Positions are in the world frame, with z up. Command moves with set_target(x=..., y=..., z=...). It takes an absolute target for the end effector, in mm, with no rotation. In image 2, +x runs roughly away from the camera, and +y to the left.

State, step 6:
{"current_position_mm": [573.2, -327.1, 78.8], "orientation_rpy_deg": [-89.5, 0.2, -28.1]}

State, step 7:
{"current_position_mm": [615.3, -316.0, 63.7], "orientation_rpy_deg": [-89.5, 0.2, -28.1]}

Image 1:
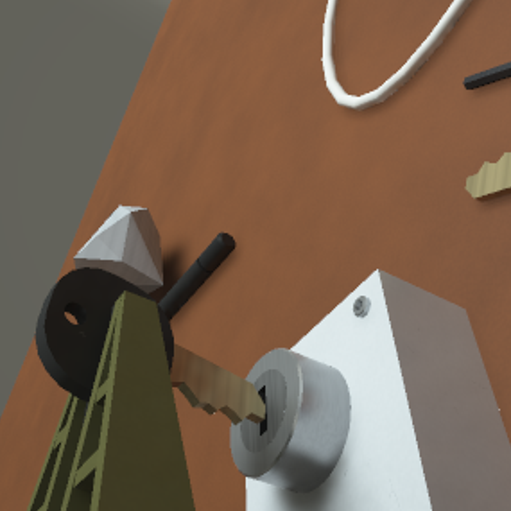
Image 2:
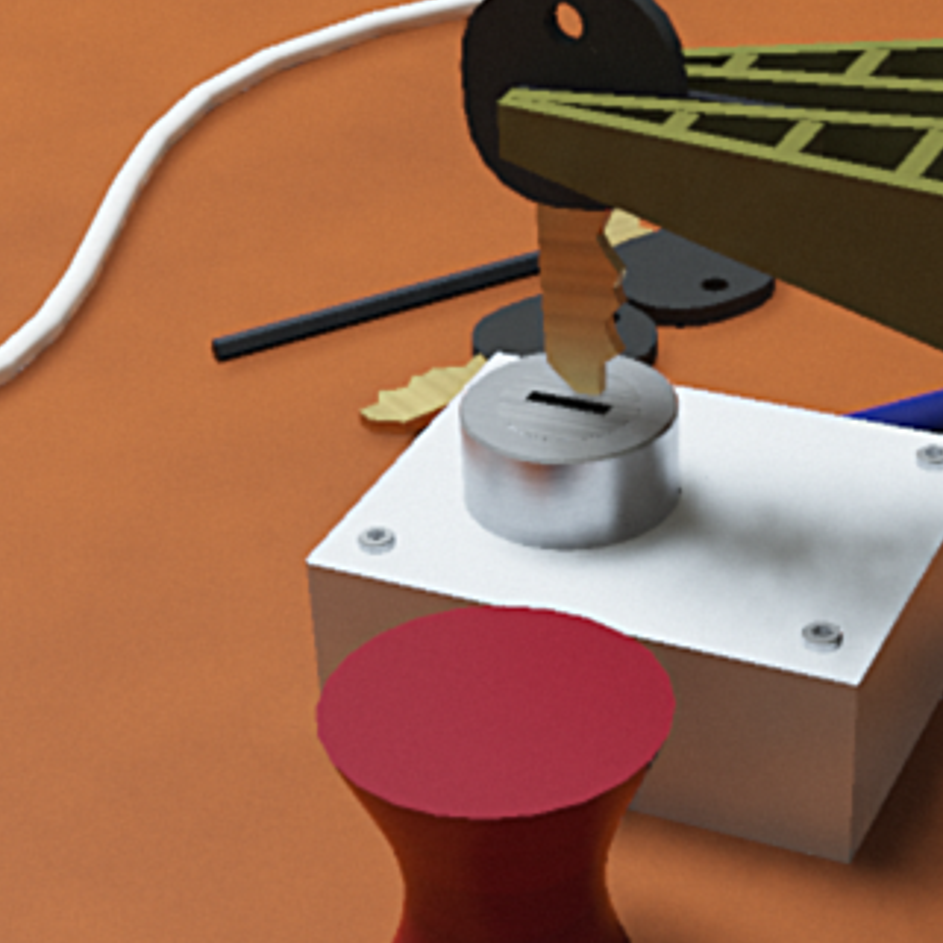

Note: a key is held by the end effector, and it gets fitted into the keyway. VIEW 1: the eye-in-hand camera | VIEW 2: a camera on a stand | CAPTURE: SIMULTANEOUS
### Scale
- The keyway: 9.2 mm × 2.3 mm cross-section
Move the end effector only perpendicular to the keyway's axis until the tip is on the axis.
set_target(x=615.1, y=-313.6, z=63.7)

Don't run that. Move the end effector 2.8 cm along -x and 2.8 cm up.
set_target(x=587.3, y=-316.0, z=91.7)

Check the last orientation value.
[-89.5, 0.2, -28.1]
